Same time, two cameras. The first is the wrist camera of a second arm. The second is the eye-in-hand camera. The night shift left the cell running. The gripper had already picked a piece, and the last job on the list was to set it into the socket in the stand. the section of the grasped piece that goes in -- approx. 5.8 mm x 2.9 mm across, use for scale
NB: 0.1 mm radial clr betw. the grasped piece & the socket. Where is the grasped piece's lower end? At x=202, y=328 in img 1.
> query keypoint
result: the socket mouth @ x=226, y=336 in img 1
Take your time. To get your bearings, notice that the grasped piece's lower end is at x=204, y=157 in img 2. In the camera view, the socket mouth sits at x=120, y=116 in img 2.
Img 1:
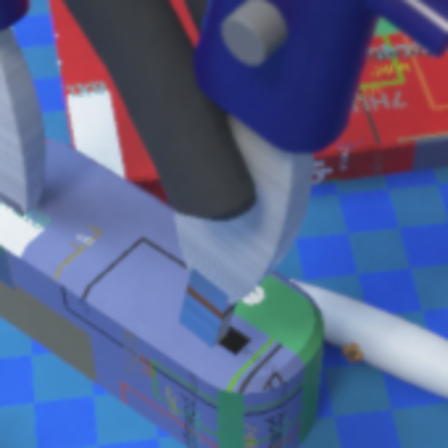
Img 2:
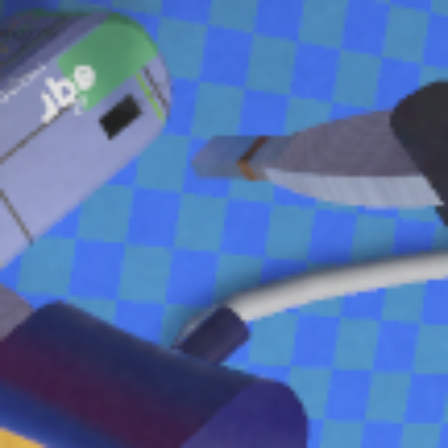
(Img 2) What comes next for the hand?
Swing the piece's rear end 7° toward the bottom of the picture and 11° toward the viewer, pivoting on its tip. Move the piece 4 mm toward the top of the picture and 7 mm toward the viewer. Then push it straight in.
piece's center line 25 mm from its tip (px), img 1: x=230, y=231
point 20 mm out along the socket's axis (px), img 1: x=224, y=244
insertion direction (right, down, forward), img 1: [-0.04, 0.59, 0.81]
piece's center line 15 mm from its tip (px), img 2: x=291, y=157
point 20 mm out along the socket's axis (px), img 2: x=202, y=128
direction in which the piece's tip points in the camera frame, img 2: [-0.62, 0.00, 0.78]
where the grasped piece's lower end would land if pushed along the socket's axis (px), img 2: x=157, y=149
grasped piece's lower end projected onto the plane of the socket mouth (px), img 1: x=204, y=379

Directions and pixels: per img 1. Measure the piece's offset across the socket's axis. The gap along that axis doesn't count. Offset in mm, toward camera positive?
7 mm

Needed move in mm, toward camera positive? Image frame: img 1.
-7 mm
